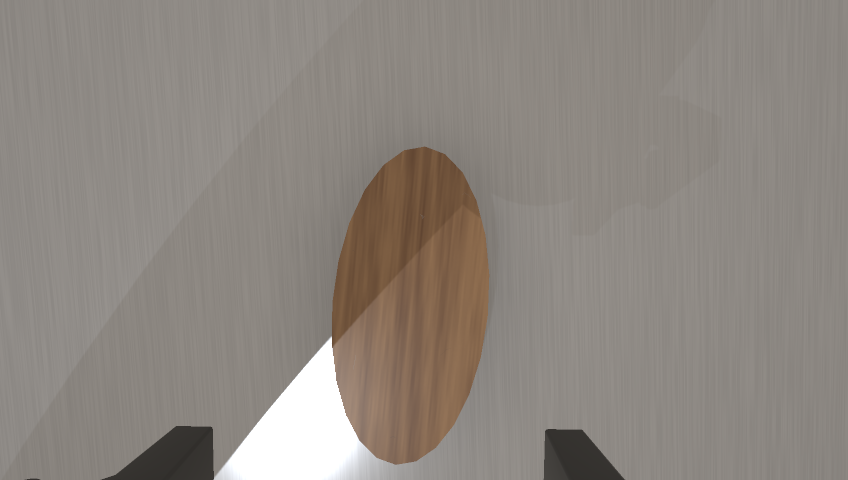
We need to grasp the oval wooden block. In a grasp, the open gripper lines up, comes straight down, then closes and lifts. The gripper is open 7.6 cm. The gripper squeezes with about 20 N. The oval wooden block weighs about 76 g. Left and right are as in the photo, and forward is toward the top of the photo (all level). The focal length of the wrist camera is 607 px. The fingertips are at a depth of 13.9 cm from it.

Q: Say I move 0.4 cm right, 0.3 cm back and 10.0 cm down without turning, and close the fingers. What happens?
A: It's held firmly, and lifts cleanly.

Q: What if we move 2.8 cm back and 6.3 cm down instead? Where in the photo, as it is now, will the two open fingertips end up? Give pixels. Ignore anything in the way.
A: [280, 451] and [506, 453]

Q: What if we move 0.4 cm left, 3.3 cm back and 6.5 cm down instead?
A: [269, 465] and [493, 467]

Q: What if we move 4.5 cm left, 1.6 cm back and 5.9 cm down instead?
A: [141, 421] and [372, 423]

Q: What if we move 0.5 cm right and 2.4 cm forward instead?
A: [233, 352] and [569, 354]

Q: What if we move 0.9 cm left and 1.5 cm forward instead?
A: [172, 388] and [506, 390]

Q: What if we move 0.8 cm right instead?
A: [248, 454] and [579, 456]
